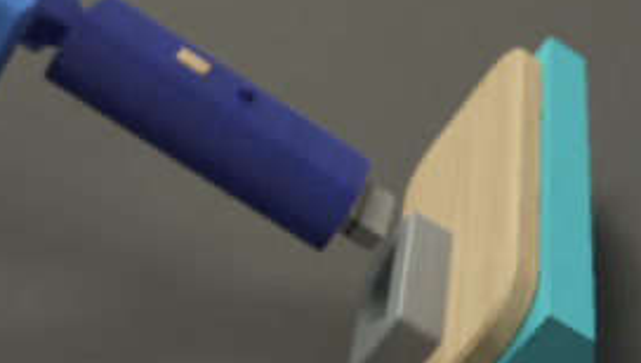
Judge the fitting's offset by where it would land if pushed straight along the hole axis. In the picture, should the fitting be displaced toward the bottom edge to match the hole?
Yes

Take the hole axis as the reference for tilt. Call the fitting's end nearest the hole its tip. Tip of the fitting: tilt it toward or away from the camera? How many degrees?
Away, 7°

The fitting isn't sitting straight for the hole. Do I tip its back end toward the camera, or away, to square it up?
Toward

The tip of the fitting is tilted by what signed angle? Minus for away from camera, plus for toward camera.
+7°

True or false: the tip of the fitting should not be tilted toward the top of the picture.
False

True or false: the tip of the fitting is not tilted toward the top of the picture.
True

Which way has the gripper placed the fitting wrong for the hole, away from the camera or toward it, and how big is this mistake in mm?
Away from the camera, 6.6 mm.

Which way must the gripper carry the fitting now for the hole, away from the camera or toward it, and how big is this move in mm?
Toward the camera, 6.6 mm.

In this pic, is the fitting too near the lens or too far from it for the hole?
Too far
